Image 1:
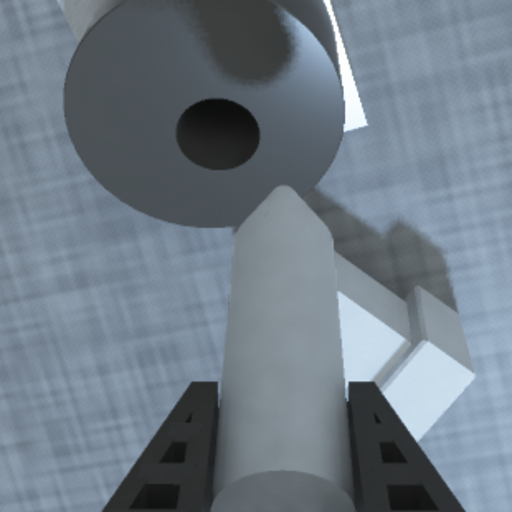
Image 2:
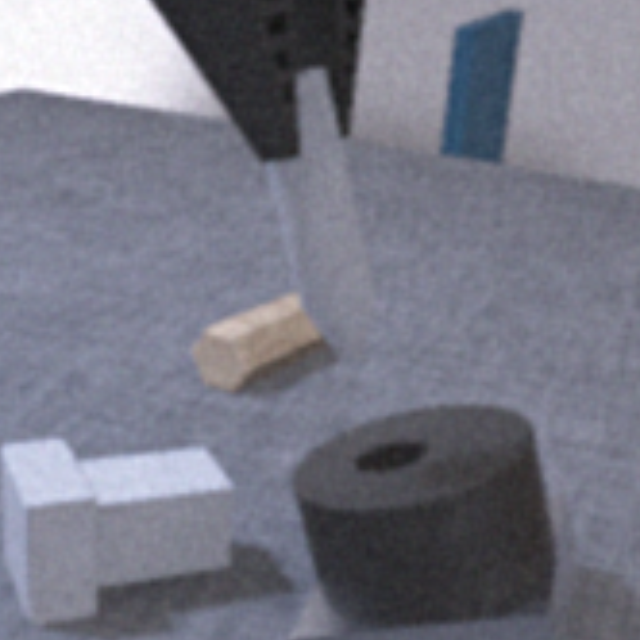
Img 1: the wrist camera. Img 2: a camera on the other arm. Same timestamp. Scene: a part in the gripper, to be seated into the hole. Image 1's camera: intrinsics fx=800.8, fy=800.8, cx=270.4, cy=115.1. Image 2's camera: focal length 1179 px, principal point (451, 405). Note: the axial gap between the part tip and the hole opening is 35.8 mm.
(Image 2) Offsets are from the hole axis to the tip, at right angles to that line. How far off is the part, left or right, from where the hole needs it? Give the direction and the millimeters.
4 mm left
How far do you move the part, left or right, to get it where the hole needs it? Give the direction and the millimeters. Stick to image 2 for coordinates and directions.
4 mm right
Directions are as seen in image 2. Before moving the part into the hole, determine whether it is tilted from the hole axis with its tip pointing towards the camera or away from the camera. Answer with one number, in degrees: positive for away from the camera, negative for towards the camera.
-0.2
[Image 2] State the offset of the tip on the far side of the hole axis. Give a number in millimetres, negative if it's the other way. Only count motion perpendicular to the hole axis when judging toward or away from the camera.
-18
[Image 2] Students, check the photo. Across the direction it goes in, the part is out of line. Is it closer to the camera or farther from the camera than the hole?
Closer
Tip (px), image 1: (283, 194)
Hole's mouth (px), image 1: (217, 135)
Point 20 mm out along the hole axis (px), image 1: (212, 178)
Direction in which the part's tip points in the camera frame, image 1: [0.01, -0.50, 0.87]
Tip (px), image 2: (353, 361)
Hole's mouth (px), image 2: (391, 456)
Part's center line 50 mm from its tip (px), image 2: (309, 177)
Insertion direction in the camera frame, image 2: [0.20, 0.92, 0.34]
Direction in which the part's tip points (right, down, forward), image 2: [0.20, 0.92, 0.33]
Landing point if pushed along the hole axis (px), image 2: (382, 482)
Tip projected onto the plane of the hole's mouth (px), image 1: (283, 113)
